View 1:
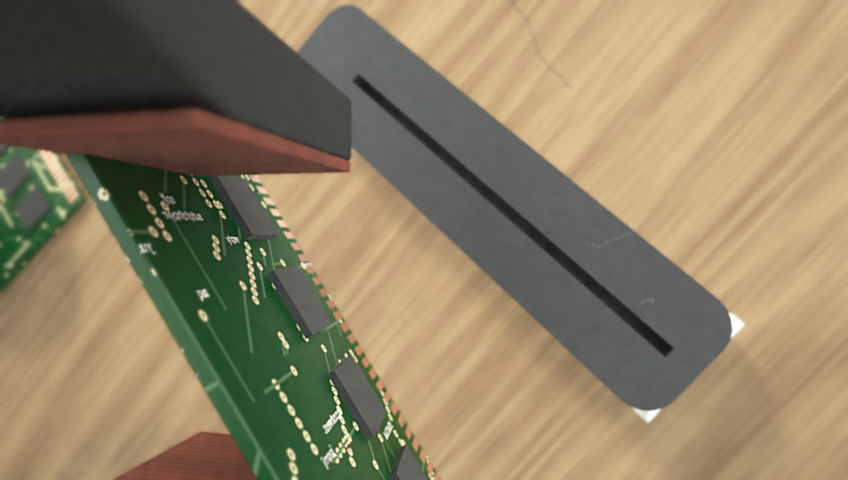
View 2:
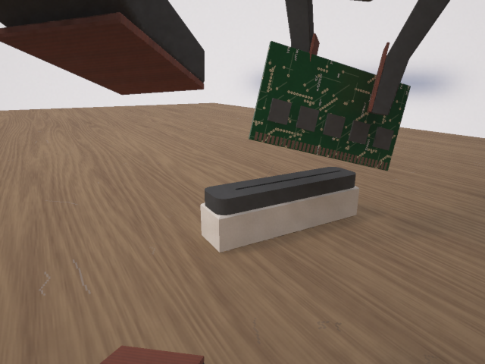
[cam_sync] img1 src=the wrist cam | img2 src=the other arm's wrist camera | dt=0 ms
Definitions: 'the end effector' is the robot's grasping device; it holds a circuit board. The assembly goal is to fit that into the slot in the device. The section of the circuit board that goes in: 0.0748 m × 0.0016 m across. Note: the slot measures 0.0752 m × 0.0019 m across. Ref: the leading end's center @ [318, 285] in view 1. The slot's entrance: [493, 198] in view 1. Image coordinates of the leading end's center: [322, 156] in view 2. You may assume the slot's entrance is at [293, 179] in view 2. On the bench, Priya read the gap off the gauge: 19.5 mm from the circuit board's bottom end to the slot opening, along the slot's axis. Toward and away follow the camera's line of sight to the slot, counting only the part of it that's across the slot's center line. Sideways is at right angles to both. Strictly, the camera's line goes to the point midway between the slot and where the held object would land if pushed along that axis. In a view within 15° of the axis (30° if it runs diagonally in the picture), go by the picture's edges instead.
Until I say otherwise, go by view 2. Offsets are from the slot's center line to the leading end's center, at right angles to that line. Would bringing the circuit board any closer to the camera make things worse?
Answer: Yes
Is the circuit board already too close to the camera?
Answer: Yes
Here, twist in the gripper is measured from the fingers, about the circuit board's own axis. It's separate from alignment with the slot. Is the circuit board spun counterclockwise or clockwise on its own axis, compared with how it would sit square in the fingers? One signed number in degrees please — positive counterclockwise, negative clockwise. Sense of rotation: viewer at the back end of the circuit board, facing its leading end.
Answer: 32
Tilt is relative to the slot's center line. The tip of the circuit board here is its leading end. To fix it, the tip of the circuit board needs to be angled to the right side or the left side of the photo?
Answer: It needs to be angled to the right side.
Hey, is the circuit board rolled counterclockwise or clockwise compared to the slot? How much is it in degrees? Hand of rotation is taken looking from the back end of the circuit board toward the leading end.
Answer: Clockwise, 16 degrees
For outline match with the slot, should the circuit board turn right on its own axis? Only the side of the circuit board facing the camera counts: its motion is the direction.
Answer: Yes
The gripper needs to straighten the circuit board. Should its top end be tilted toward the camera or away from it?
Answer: toward
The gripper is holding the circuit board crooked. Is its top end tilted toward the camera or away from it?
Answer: away
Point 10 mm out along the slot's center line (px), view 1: [480, 185]
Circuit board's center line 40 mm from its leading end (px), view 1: [196, 325]
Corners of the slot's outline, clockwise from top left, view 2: [236, 188], [338, 170], [340, 171], [238, 189]
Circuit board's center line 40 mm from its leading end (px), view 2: [343, 71]
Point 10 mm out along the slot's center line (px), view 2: [294, 162]
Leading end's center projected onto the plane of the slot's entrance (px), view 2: [319, 194]
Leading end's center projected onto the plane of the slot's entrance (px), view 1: [370, 292]
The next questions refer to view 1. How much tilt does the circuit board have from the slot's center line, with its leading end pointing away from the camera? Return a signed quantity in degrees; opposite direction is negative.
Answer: 16
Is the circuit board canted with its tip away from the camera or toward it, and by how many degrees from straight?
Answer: Tip away from the camera, 16°
